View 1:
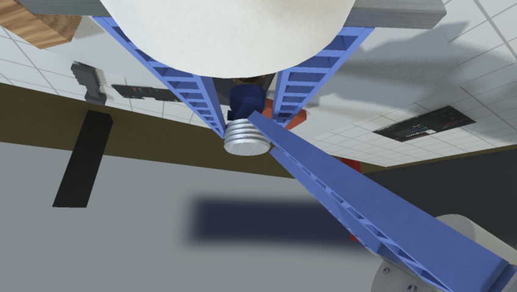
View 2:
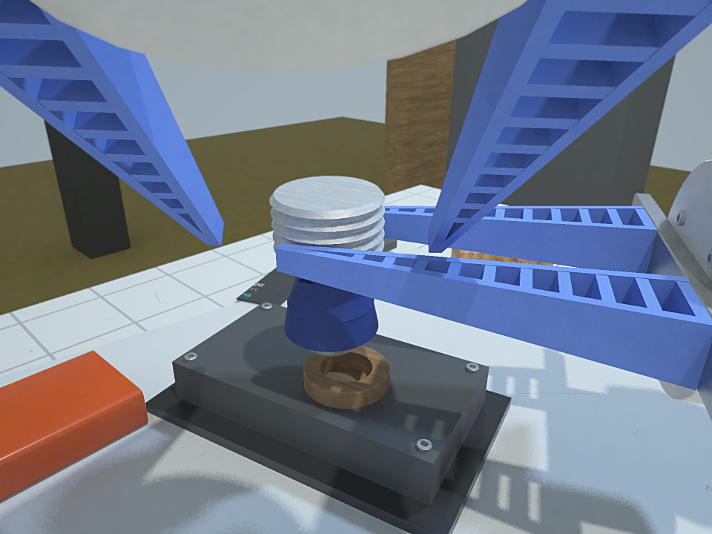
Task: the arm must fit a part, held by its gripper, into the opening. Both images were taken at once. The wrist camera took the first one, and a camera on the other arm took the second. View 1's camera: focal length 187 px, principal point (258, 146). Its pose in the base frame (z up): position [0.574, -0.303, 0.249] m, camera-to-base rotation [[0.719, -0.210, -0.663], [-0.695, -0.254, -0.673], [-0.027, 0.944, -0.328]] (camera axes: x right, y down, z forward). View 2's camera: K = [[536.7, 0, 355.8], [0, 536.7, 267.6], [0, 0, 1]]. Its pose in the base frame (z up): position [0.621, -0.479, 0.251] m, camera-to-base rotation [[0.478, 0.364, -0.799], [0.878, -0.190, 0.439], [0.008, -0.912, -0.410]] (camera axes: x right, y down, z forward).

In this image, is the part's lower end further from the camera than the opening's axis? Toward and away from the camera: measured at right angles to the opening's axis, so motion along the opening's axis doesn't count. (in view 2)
yes
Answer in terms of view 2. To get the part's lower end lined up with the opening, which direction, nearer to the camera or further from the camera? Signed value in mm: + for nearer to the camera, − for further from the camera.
2.0
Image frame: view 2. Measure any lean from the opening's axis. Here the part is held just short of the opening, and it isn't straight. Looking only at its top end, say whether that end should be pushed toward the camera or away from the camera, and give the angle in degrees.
Away from the camera, 2.6°
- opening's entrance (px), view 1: (247, 75)
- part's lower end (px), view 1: (247, 89)
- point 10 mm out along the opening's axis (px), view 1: (247, 84)
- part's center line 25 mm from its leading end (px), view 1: (247, 112)
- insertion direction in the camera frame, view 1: [0.03, -0.94, 0.33]
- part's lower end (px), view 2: (332, 341)
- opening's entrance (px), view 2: (346, 366)
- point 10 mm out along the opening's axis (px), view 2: (346, 344)
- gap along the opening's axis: 10.3 mm
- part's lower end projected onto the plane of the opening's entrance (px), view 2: (332, 363)
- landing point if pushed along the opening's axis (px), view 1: (247, 80)
